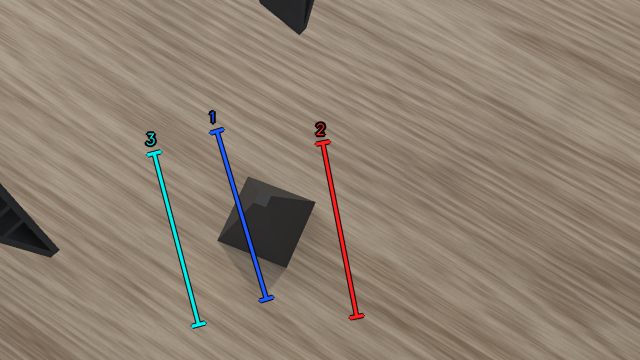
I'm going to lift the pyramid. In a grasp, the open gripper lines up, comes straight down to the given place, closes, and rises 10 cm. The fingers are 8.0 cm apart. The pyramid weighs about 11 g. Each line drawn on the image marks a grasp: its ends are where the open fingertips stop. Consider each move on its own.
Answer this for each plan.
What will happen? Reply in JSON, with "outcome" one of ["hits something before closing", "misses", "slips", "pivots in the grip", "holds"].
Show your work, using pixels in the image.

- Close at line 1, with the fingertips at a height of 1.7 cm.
Open fingertips: [216, 131] and [266, 299]
Way in: clear.
The fingers overlap it by 1.0 cm from their tips.
They meet a corner or a slope.
That's too steep for friction to hold.
Answer: {"outcome": "slips"}

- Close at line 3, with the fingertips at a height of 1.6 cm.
Open fingertips: [154, 153] and [198, 324]
Way in: clear.
Between the pads: nothing. They close 2.1 cm to the side of it.
Answer: {"outcome": "misses"}
